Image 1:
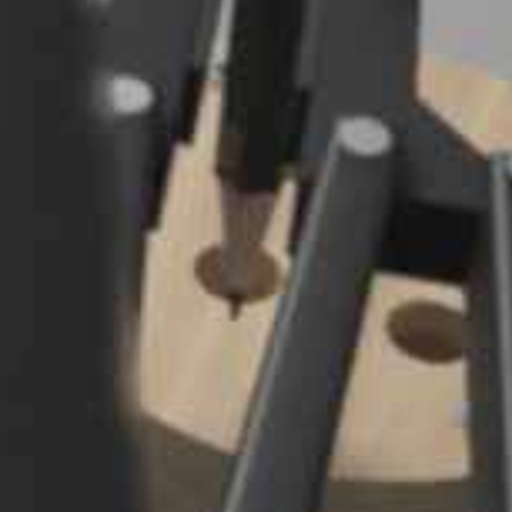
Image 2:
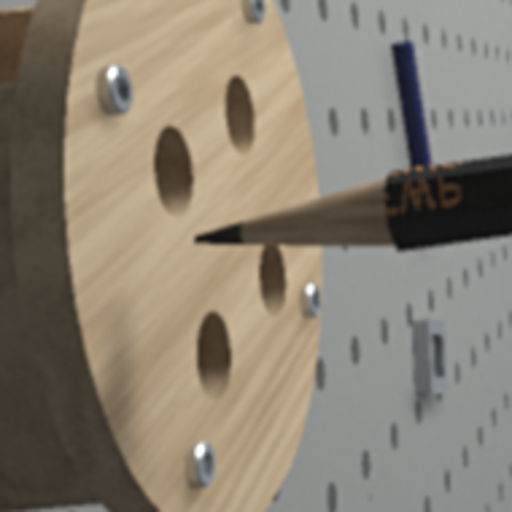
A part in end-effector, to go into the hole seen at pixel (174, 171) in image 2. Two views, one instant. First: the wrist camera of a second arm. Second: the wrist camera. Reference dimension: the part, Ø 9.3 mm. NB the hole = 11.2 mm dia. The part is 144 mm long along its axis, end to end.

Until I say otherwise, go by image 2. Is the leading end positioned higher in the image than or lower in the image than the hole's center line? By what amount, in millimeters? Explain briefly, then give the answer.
Leading end at (194, 240), hole at (174, 171)
Gap along the axis ≈ 7.3 mm
Pushed straight in, it lands at (128, 246)
Its miss has a component of 69.9 px down in the image
Scale that way ≈ 8.68 px/mm
Offset = 69.9 / 8.68 = 8.1 mm
So: Lower, 8.1 mm
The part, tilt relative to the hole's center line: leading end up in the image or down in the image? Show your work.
Leading end at (194, 240)
30 mm back along its center line: (467, 201)
If it were straight, that would be at (467, 215)
The difference has a component of 14.1 px up in the image
At about 9.03 px/mm, that's 14.1 / 9.03 = 1.6 mm
Its back end leans asin(1.6 / 30) = 3° that way, so its leading end points down in the image
So: Down
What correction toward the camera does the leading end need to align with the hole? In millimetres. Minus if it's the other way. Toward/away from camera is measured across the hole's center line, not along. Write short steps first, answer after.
Image 2: leading end at (194, 240), hole at (174, 171)
Image 1: leading end at (233, 318), hole at (237, 272)
Let g be the gap along the axis, d the offset away from image 2's camera, and s the offset downward in image 2
s ≈ 8.1 mm
In image 2 it looks 1.4 mm out along the axis: 0.92 g + 0.38 d - 0.01 s = 1.4
In image 1 it looks 0.3 mm across the axis (right is positive): 0.49 d + 0.87 s = 0.3
Solving: g = 7.3 mm, d = -13.8 mm
So: -13.8
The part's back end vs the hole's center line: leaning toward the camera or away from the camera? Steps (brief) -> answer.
If it were straight, the part would be seen about 68° from end-on
It's seen about 71° from end-on
Its back end leans 71 - 68 = 3° away from the camera, so its leading end points toward the camera
So: Away
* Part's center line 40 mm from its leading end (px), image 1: (268, 40)
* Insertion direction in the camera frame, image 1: [-0.01, 0.77, 0.64]
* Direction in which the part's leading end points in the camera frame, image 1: [0.00, 0.81, 0.59]
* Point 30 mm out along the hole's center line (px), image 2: (423, 149)
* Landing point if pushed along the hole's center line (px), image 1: (226, 362)
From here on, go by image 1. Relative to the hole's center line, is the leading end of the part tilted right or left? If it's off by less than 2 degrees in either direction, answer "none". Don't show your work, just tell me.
none
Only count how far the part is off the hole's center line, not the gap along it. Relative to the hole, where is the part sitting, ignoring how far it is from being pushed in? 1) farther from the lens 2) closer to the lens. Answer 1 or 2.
2
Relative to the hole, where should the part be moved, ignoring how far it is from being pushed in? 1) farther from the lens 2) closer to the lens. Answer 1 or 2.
1
